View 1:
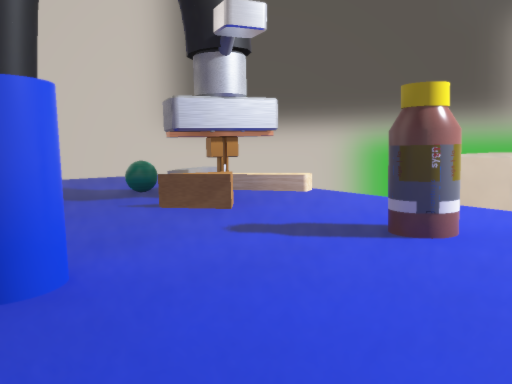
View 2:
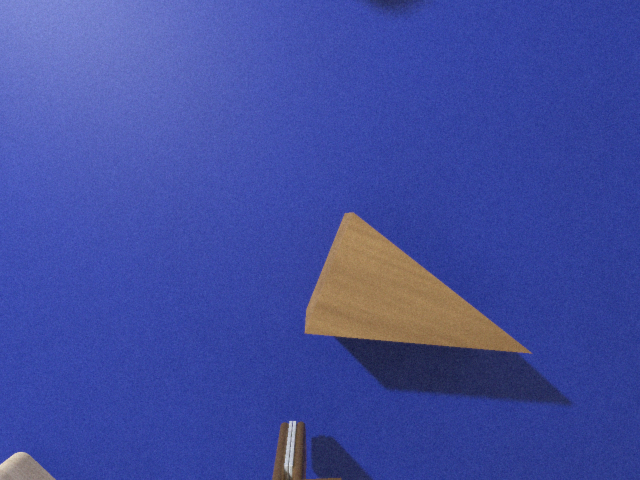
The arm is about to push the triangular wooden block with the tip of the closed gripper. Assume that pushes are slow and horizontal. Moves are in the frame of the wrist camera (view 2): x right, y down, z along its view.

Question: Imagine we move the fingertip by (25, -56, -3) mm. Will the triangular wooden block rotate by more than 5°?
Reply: Yes.

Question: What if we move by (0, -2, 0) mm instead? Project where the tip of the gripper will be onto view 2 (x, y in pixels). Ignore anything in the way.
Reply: (293, 433)

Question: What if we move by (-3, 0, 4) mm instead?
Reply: (286, 433)

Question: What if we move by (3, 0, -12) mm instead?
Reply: (300, 456)
